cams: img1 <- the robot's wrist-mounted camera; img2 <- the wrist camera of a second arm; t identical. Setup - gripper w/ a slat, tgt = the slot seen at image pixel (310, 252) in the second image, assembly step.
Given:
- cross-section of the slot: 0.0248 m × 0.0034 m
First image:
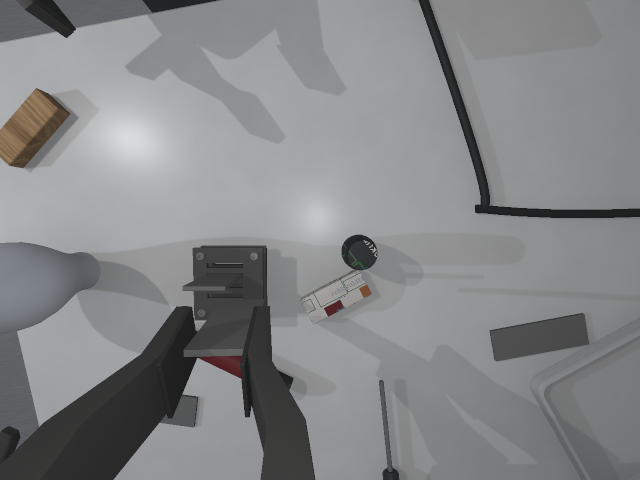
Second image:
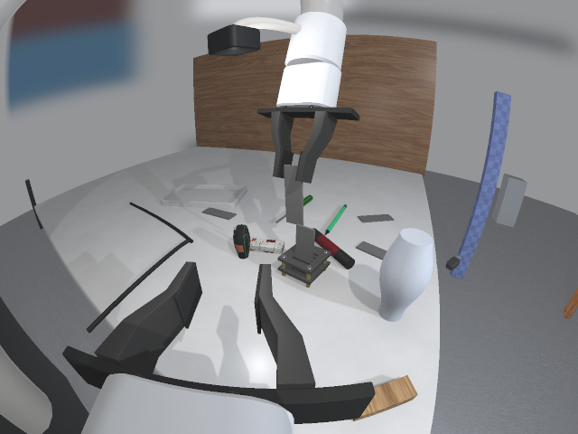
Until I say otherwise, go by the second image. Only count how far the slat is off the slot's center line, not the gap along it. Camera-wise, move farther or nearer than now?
Nearer
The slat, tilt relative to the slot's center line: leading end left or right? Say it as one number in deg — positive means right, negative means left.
3.2
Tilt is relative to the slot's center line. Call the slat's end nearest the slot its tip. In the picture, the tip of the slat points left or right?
right
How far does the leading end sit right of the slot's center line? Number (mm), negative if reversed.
-20
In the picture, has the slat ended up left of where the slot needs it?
Yes
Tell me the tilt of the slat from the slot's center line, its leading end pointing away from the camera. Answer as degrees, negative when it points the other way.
-3.3
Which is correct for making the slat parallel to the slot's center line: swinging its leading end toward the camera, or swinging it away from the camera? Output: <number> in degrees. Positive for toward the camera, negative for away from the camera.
-3.3
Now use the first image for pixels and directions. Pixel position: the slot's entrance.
(225, 295)
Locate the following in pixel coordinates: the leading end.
(243, 301)
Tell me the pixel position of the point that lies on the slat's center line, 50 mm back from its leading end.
(227, 332)
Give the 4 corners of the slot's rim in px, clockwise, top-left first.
(207, 293), (243, 293), (243, 298), (207, 298)
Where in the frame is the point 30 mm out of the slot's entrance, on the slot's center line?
(211, 307)
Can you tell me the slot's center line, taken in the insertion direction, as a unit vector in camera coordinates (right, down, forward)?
[0.01, -0.06, 1.00]
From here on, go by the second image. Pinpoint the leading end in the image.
(294, 223)
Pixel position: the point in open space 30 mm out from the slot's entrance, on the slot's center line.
(311, 231)
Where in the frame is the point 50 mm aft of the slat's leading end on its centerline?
(293, 183)
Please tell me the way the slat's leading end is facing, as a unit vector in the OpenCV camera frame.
[0.04, 0.92, 0.39]
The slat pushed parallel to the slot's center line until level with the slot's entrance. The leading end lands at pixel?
(294, 248)
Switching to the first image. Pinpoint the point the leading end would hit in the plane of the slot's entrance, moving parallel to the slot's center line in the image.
(255, 288)
